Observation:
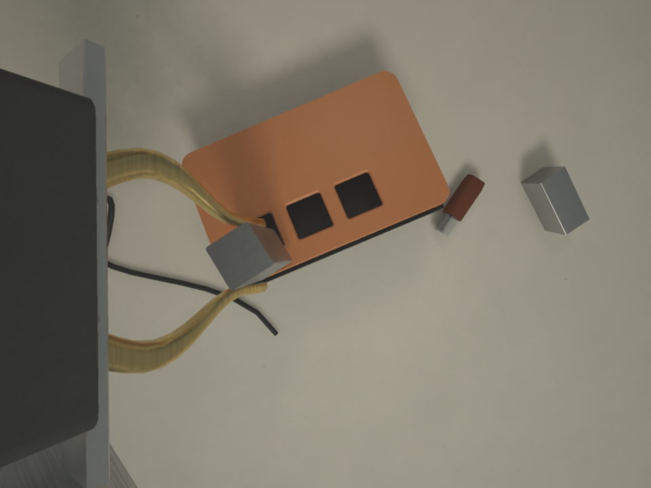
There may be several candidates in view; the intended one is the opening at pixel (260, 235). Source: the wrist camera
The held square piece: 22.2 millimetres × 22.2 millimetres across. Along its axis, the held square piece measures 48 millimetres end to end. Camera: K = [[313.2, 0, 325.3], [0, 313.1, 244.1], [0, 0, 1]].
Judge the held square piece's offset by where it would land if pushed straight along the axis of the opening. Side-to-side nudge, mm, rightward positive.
-5.8 mm

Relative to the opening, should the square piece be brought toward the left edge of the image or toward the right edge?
It should be brought toward the left edge.

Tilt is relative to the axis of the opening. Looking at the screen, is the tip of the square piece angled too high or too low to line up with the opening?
Too high

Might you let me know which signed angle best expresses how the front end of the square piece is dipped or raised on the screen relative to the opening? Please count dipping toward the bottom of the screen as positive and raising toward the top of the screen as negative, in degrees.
-4°

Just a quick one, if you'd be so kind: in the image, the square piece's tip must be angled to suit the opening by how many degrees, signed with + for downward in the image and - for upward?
+4°

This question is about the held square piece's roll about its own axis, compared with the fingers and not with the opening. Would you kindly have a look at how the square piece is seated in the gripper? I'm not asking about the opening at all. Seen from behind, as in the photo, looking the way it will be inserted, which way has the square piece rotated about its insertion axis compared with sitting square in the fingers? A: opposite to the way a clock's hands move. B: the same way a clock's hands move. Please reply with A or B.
A

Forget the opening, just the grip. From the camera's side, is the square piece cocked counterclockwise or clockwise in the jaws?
counterclockwise

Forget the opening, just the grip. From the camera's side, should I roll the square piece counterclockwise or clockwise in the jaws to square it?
clockwise

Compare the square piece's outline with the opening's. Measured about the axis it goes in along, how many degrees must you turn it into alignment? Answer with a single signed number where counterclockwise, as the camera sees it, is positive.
-9 degrees

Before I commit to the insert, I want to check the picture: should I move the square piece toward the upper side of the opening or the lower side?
Move it toward the upper side in the picture.

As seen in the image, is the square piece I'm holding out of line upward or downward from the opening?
downward
